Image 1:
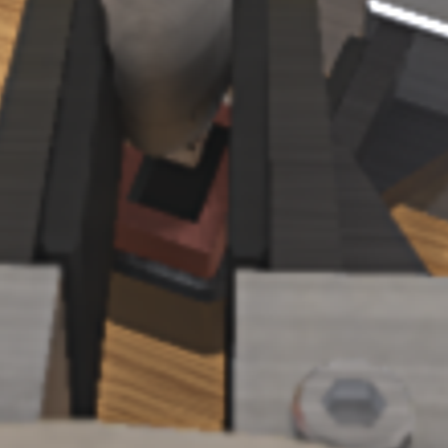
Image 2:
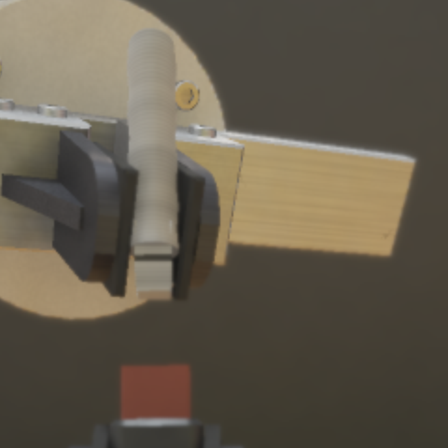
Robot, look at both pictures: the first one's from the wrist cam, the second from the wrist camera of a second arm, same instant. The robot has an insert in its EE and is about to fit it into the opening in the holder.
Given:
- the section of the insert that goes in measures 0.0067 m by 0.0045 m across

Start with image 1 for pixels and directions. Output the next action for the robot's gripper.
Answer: It's lined up and straight, so push it straight in.
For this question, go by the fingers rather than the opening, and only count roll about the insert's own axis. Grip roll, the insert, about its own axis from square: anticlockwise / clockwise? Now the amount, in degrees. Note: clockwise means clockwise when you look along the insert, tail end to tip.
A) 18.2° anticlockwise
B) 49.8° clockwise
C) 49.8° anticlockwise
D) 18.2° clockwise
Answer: D
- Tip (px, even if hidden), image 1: [179, 111]
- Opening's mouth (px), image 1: [180, 164]
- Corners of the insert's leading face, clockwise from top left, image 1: [165, 60], [225, 80], [193, 164], [131, 143]
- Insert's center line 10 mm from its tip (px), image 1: [174, 45]
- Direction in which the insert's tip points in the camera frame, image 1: [0.01, 0.41, 0.91]
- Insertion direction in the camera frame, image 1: [0.01, 0.41, 0.91]
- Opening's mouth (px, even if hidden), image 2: [156, 369]
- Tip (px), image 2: [154, 295]
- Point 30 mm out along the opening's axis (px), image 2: [152, 130]
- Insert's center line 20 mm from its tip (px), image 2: [152, 135]
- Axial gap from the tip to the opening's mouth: 9 mm
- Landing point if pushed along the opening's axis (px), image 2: [155, 369]
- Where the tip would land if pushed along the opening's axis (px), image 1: [182, 162]
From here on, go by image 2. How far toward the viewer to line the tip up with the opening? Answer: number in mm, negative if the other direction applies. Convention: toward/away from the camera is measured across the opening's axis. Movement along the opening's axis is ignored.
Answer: 0
